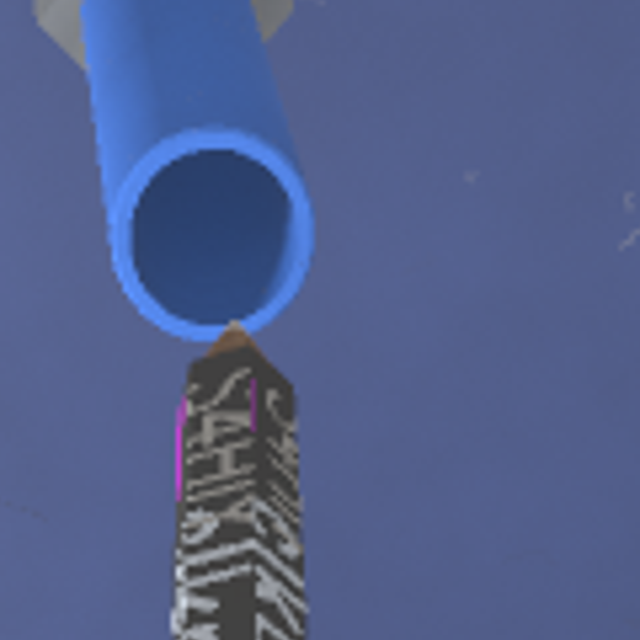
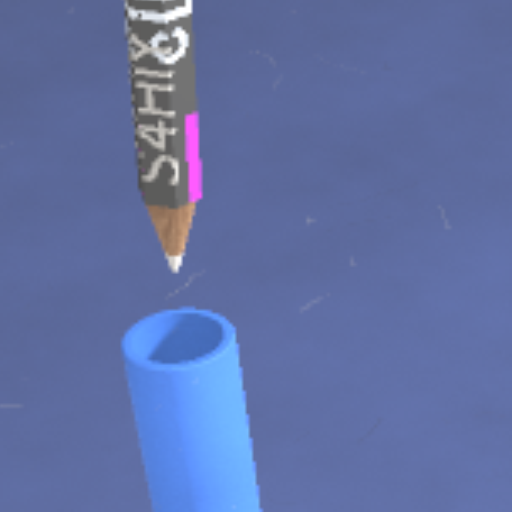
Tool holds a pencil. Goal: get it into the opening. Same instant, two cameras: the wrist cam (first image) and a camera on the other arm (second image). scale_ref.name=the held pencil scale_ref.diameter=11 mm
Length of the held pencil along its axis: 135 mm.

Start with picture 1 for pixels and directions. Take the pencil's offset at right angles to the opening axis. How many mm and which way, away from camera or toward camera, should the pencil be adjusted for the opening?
3.4 mm toward the camera.
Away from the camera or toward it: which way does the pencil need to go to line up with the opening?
toward
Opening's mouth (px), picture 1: (214, 240)
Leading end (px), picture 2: (175, 270)
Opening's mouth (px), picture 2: (177, 337)
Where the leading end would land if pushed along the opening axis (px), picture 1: (223, 274)
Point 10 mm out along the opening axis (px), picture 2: (169, 287)
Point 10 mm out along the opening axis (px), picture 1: (223, 284)
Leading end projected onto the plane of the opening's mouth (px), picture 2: (184, 327)
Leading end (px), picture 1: (234, 326)
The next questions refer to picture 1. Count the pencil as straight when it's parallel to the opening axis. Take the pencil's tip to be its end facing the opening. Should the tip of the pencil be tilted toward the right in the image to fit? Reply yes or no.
no
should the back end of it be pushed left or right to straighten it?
right
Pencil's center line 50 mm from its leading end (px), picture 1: (238, 626)
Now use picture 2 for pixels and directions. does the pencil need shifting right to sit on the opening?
no
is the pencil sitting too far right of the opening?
yes
